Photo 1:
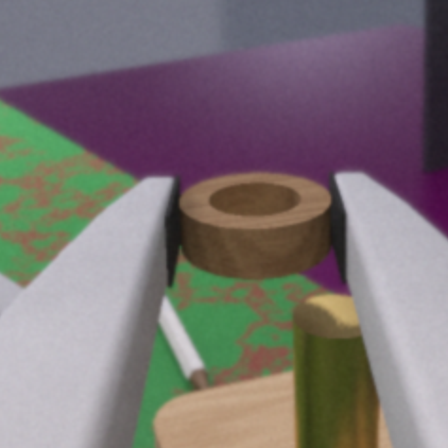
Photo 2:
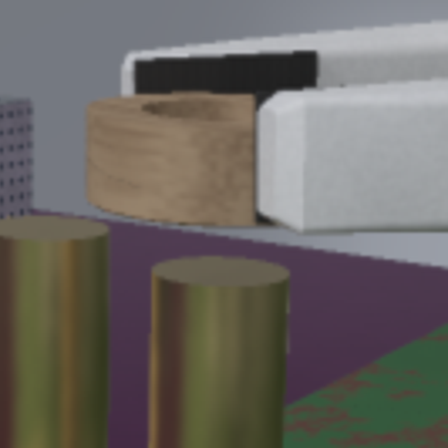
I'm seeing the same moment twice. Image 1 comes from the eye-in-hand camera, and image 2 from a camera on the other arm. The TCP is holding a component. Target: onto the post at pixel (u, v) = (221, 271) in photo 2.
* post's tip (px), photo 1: (335, 315)
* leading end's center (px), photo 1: (256, 246)
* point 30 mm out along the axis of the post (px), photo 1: (335, 159)
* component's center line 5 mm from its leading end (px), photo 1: (255, 221)
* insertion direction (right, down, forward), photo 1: [0.03, 0.98, 0.20]
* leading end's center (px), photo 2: (222, 202)
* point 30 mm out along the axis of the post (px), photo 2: (228, 3)
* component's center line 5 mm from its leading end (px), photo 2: (223, 154)
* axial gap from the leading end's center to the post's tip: 0.011 m
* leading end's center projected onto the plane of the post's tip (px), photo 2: (219, 303)
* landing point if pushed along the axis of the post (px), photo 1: (257, 298)
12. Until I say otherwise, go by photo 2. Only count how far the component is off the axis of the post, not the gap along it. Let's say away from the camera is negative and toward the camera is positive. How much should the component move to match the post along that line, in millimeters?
-16 mm
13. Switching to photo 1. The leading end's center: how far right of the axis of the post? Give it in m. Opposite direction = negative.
-0.015
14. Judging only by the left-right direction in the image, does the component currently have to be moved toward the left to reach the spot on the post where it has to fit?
No
